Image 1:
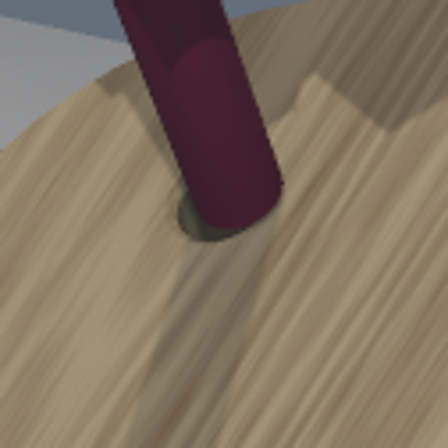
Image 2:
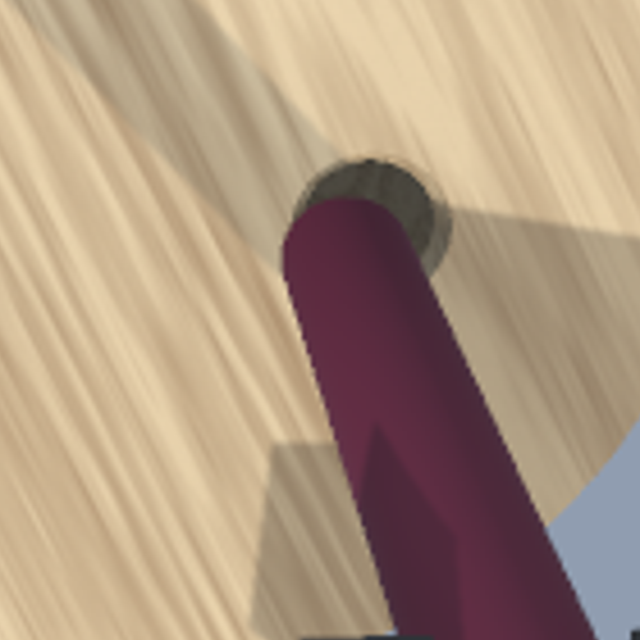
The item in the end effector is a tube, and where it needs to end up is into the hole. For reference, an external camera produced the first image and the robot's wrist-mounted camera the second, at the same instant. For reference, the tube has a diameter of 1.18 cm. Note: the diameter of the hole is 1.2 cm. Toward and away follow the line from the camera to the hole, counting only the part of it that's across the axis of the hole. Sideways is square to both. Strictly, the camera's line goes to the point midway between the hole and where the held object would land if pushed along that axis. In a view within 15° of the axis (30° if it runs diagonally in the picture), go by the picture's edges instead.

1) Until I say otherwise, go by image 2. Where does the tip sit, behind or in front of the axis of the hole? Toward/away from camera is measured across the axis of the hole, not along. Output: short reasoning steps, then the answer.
Image 2: tip at (346, 257), hole at (371, 228)
Image 1: tip at (239, 192), hole at (218, 199)
Let g be the gap along the axis, d the offset away from image 2's camera, and s the offset to the right in image 2
s ≈ -3.1 mm
In image 2 it looks 1.5 mm out along the axis: 0.51 g + 0.86 d + 0.02 s = 1.5
In image 1 it looks 2.7 mm across the axis (right is positive): 0.77 d - 0.64 s = 2.7
Solving: g = 1.5 mm, d = 0.9 mm
=> behind
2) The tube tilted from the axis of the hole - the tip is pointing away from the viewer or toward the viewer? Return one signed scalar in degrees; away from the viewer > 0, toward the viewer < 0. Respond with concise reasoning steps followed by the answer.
Tip at (346, 257)
30 mm back along its center line: (430, 473)
If it were straight, that would be at (430, 473)
The difference has a component of 0.0 px away from the viewer
At about 12.54 px/mm, that's 0.0 / 12.54 = 0.0 mm
Its rear end leans asin(0.0 / 30) = 0° that way
=> 0
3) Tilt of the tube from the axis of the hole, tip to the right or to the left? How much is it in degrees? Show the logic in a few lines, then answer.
Tip at (346, 257)
30 mm back along its center line: (430, 473)
If it were straight, that would be at (430, 473)
The difference has a component of 0.0 px to the right
At about 13.73 px/mm, that's 0.0 / 13.73 = 0.0 mm
Its rear end leans asin(0.0 / 30) = 0° that way
=> 0 deg
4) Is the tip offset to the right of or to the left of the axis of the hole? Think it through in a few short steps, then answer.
Tip at (346, 257), hole at (371, 228)
Gap along the axis ≈ 1.4 mm
Pushed straight in, it lands at (342, 249)
Its miss has a component of 34.6 px to the left
Scale that way ≈ 11.06 px/mm
Offset = 34.6 / 11.06 = 3.1 mm
=> left
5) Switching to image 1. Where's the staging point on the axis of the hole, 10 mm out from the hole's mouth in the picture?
(199, 149)
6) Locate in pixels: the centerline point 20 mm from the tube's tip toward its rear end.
(200, 90)
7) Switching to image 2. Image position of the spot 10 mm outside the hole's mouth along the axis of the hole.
(397, 288)
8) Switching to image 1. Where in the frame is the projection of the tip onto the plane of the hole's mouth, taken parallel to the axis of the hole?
(241, 199)
